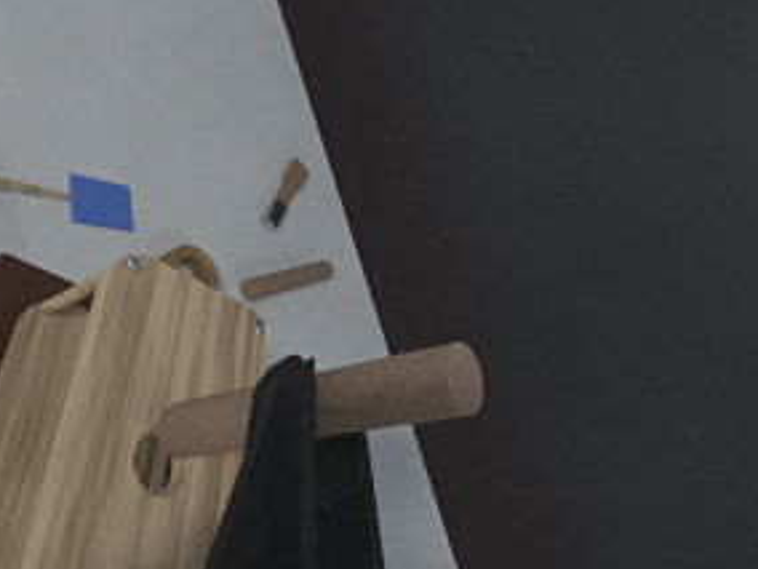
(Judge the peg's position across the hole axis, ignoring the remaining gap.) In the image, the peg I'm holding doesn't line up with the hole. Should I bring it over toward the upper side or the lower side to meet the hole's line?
lower
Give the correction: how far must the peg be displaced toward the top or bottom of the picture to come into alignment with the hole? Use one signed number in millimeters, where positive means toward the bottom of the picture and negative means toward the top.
+6.6 mm
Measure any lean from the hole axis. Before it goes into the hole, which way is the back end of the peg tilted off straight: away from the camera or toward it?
The back end is tilted 2° toward the camera.
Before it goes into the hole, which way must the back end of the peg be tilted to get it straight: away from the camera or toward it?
The back end must be tilted 2° away from the camera.
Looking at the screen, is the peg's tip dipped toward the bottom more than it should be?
No
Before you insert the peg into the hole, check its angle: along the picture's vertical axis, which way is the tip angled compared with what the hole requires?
Up
